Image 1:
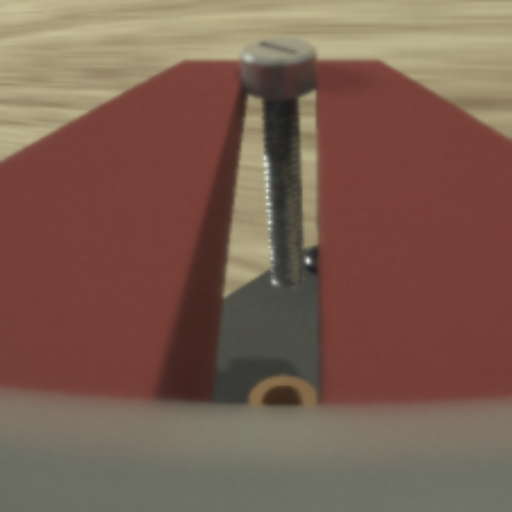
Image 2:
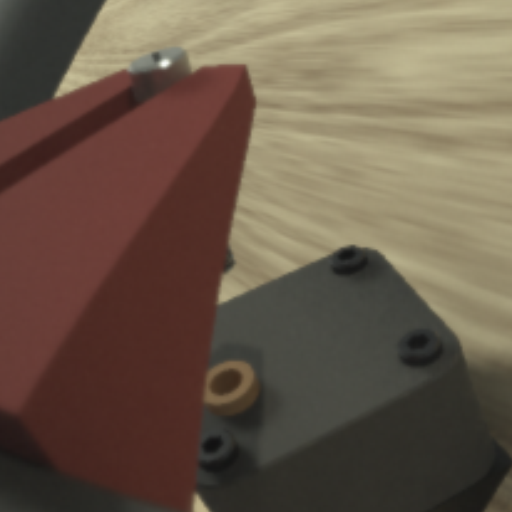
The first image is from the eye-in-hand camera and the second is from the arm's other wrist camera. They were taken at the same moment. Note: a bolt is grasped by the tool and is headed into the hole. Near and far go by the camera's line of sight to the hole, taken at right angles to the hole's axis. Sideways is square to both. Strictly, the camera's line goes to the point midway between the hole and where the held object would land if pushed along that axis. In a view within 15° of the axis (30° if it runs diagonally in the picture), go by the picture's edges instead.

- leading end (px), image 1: [288, 279]
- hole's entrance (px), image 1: [283, 400]
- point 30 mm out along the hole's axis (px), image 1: [272, 187]
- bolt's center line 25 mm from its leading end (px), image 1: [279, 75]
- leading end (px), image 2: [222, 268]
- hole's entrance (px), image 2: [226, 381]
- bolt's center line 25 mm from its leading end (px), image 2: [162, 81]
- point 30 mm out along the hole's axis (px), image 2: [135, 178]
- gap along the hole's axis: 12.7 mm
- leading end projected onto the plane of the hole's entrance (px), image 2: [256, 344]
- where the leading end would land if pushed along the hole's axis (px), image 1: [291, 355]

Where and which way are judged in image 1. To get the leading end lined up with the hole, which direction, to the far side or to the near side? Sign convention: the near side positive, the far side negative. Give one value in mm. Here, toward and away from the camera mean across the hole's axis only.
7.5
